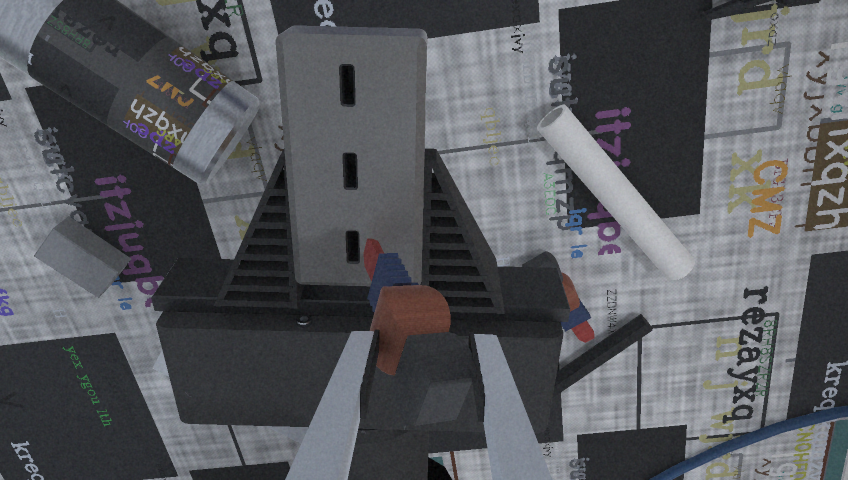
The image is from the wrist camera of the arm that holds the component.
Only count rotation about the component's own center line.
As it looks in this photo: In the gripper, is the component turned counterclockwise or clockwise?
clockwise
